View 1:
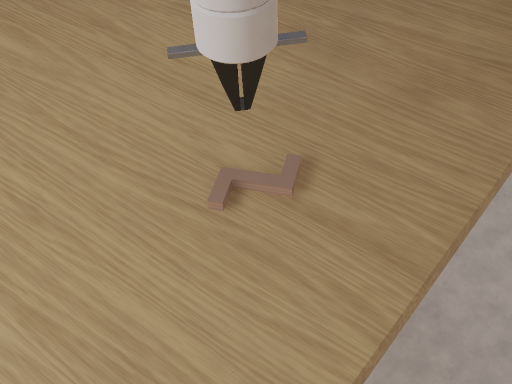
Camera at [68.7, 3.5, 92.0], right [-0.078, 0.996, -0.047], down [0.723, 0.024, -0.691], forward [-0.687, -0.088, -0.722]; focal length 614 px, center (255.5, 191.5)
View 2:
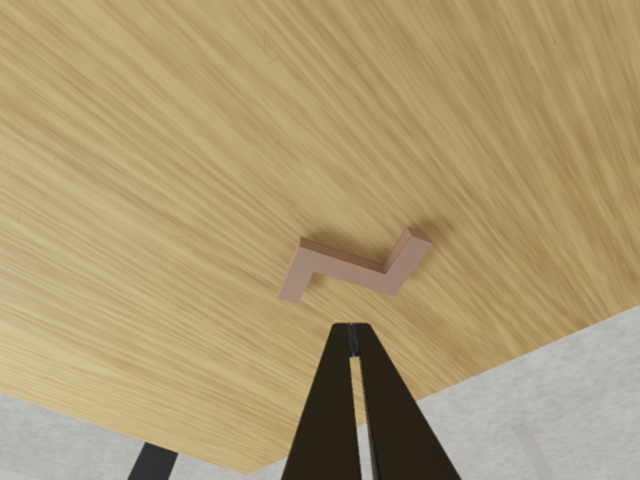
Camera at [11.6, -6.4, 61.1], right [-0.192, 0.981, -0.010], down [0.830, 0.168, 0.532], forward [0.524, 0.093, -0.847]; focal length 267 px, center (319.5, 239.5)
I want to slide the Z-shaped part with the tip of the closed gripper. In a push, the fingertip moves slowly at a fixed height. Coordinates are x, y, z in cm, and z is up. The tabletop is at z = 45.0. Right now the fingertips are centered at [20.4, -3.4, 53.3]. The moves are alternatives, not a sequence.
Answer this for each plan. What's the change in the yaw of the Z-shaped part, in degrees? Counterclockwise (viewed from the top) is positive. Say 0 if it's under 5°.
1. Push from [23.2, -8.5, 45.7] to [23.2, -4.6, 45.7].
0
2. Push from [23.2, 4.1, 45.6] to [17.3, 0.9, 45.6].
23
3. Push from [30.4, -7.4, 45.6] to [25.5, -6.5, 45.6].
-9
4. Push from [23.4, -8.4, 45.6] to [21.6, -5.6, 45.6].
-12
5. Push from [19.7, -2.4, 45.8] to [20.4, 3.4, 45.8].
-23
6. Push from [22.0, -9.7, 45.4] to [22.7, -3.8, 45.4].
0
